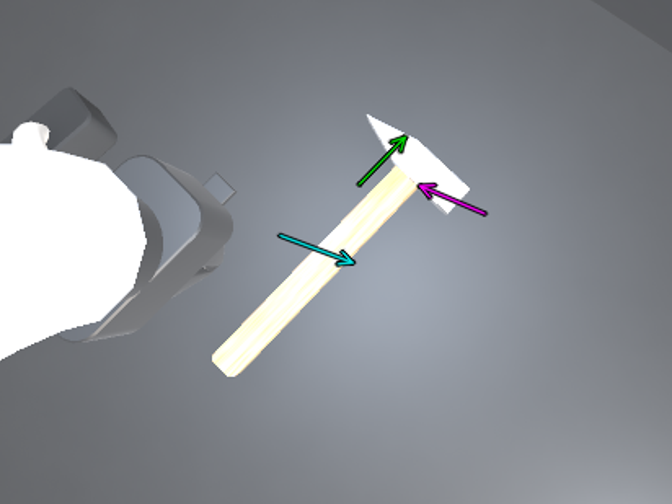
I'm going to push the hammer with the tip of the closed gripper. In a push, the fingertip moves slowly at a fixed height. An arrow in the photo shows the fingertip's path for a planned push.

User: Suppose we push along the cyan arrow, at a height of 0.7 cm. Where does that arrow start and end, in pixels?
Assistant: From [279, 235] to [352, 262]

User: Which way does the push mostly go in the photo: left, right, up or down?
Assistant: right

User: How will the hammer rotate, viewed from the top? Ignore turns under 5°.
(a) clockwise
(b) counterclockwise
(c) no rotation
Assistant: b
